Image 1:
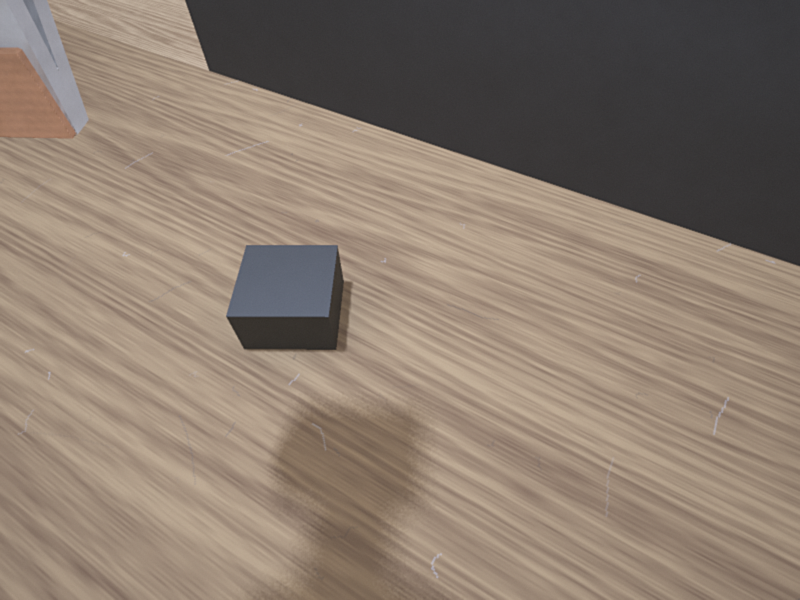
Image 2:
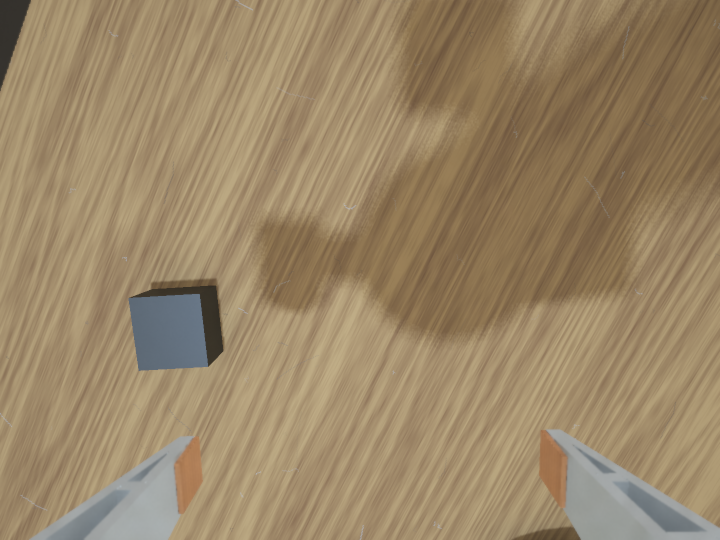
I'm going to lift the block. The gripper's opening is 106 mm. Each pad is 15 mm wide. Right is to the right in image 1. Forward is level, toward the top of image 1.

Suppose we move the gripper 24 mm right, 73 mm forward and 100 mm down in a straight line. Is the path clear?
Yes.
